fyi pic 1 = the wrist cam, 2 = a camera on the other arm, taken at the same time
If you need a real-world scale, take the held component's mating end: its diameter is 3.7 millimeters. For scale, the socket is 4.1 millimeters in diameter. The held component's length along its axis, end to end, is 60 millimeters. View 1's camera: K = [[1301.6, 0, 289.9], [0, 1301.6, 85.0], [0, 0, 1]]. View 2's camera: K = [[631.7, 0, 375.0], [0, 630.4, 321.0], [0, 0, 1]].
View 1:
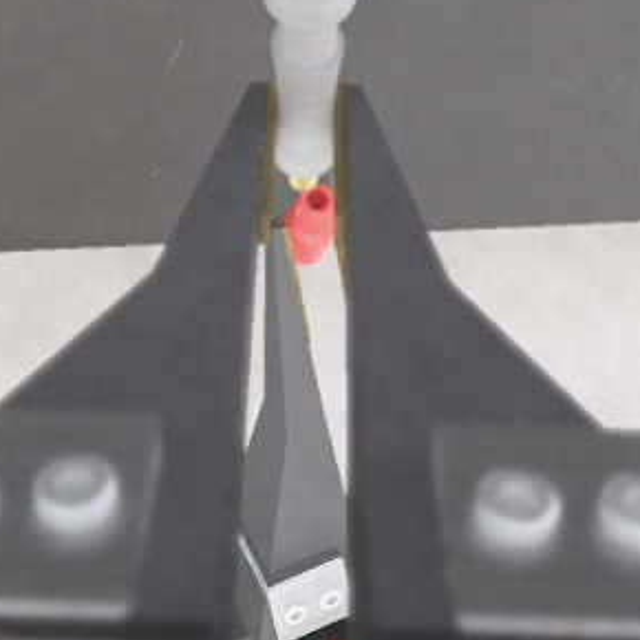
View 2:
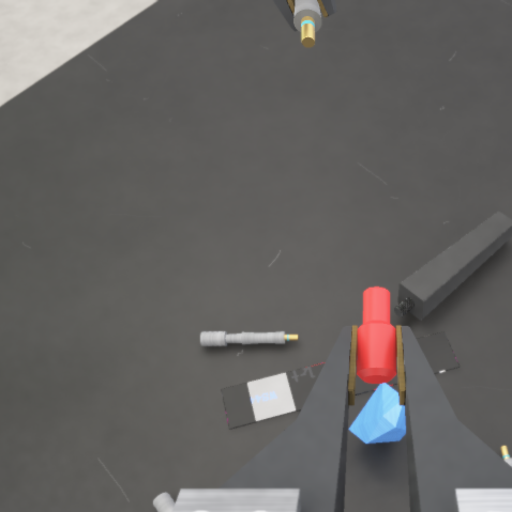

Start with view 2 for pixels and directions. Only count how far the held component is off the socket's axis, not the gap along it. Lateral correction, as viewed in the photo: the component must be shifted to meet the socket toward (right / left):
Right
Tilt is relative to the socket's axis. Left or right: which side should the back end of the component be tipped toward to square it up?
Right
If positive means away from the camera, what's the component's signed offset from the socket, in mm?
-18 mm
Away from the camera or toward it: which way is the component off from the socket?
toward
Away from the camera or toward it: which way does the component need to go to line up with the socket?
away
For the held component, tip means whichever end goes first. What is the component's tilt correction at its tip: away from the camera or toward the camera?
The tip needs 4° away from the camera.
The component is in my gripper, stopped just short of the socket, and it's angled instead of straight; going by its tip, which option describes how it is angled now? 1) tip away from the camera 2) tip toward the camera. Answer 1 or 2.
2
